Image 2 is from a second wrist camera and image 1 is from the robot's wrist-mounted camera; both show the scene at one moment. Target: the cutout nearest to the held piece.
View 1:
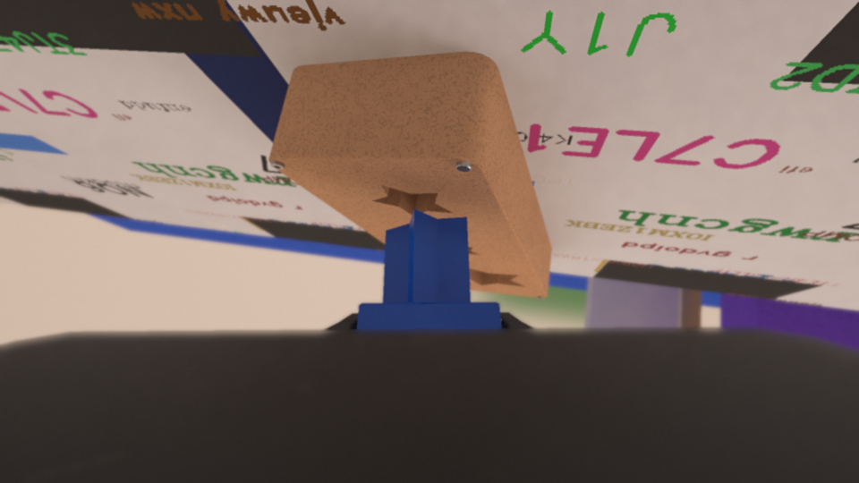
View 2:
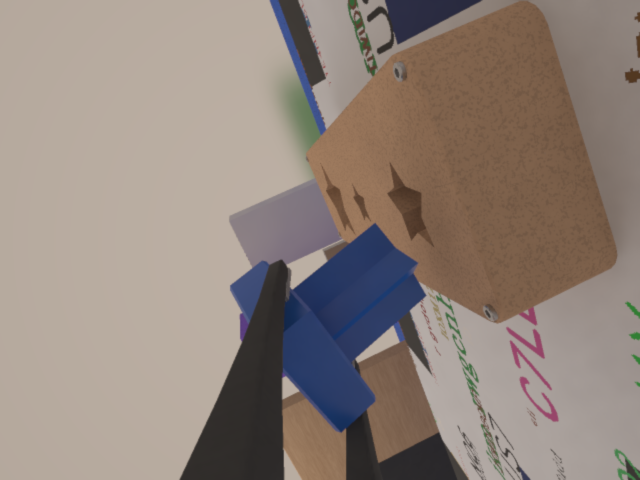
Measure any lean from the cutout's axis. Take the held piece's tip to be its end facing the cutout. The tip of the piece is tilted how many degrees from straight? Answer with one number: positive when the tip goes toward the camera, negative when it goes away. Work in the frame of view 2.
-5°

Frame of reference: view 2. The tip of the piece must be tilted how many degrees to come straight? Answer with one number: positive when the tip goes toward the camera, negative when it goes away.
+5°

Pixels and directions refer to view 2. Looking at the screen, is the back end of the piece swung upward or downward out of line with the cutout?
downward

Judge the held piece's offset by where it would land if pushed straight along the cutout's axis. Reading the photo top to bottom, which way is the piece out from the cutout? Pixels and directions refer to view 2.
Toward the bottom

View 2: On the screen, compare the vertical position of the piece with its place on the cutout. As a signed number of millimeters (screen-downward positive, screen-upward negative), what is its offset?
+15.0 mm

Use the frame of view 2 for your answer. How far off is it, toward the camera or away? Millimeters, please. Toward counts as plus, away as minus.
+5.1 mm

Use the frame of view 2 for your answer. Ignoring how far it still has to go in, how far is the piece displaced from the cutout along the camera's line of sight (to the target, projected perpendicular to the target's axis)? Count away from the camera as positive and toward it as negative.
-5.1 mm
